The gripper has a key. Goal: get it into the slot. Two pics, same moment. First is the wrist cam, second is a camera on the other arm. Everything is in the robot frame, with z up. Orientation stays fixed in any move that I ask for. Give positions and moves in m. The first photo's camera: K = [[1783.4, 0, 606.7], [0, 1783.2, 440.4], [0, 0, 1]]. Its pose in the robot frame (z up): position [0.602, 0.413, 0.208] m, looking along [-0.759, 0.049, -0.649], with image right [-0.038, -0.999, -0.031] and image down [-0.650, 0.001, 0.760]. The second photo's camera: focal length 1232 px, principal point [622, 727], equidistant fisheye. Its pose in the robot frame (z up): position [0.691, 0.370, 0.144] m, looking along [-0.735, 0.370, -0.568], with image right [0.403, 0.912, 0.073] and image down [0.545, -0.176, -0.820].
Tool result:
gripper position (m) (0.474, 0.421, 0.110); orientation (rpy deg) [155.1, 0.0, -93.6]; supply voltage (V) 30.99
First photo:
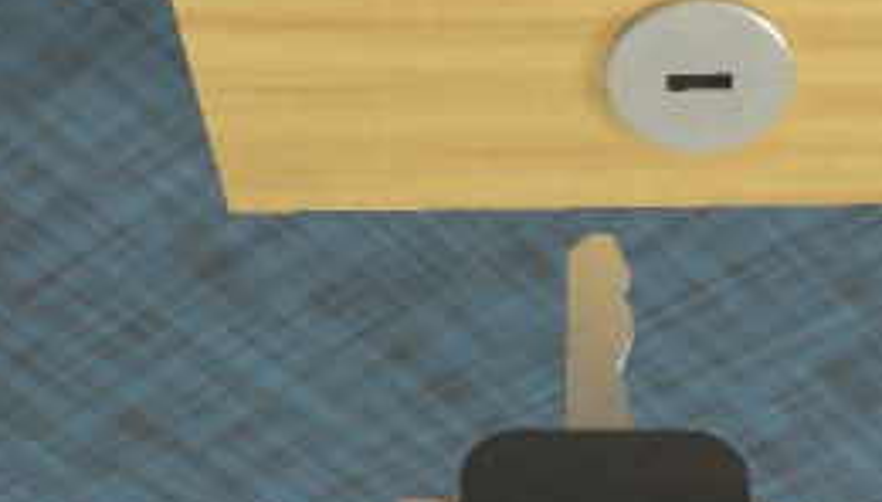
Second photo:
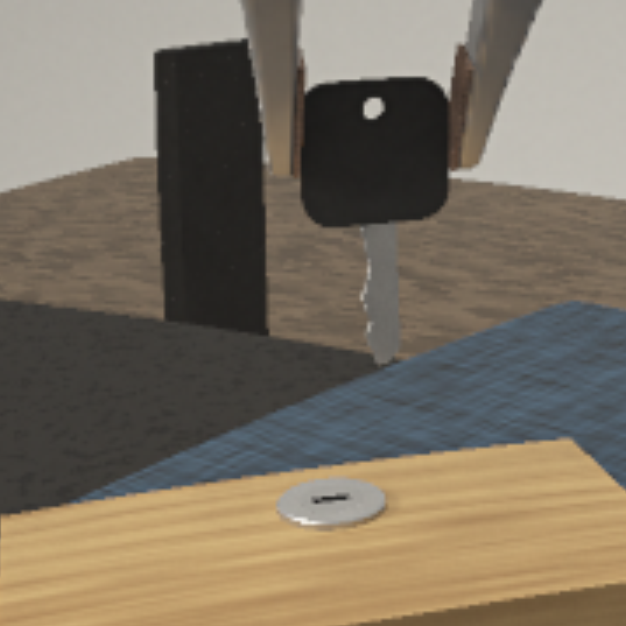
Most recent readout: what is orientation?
[155.1, 0.0, -93.6]
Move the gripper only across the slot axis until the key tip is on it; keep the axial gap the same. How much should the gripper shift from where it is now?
(-0.001, -0.010, 0.000)
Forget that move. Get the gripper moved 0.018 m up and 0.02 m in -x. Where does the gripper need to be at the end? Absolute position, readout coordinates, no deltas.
(0.454, 0.421, 0.128)
